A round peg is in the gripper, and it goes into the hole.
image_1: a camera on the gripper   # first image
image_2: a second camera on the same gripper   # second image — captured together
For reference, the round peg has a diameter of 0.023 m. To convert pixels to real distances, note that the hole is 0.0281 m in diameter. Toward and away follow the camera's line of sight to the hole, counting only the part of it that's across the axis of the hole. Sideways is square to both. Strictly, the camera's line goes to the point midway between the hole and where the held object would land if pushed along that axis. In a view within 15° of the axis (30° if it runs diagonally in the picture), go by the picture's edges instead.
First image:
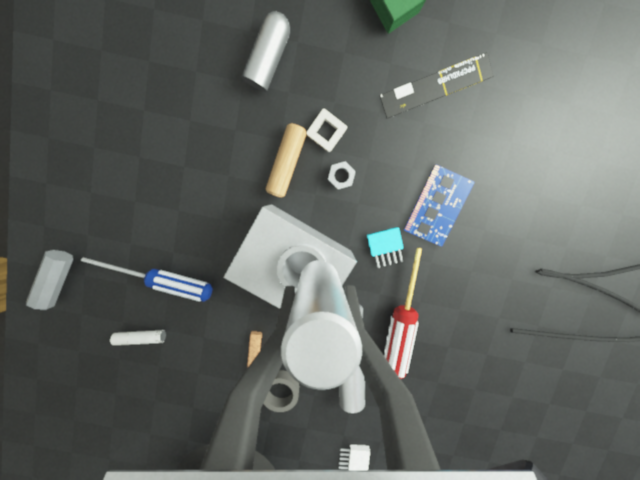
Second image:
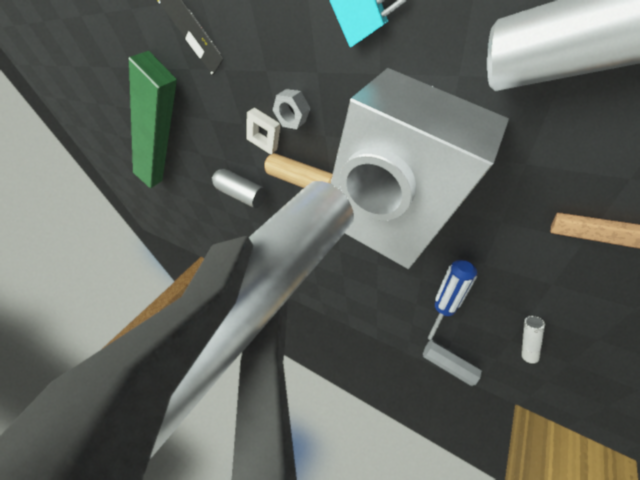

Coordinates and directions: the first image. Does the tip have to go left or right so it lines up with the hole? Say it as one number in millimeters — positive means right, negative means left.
-11.8

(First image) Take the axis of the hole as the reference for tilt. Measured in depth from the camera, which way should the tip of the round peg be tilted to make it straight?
Toward the camera

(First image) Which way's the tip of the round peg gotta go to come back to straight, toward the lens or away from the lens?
Toward

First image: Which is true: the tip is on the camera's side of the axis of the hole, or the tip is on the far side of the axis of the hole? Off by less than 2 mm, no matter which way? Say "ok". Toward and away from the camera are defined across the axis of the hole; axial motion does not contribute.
camera's side

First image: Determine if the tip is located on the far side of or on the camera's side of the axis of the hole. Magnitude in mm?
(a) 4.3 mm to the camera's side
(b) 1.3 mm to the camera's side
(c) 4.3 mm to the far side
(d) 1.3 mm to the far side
a

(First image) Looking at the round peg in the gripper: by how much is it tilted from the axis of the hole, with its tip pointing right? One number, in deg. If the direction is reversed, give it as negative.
0

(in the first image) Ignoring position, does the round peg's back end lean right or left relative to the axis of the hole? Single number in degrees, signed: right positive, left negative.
0
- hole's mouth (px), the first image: (302, 270)
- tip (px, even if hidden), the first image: (319, 278)
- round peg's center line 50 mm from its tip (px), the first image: (320, 303)
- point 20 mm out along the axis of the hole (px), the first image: (300, 278)
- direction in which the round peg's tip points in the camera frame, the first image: [-0.01, -0.09, 1.00]
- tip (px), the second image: (330, 204)
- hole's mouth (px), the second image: (372, 190)
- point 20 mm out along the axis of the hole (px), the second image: (353, 216)
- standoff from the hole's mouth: 28.4 mm
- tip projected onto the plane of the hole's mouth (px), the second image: (361, 167)
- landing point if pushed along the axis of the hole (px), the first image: (319, 266)

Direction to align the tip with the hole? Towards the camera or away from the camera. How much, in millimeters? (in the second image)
away, 6.7 mm

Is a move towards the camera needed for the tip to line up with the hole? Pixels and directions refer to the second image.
no
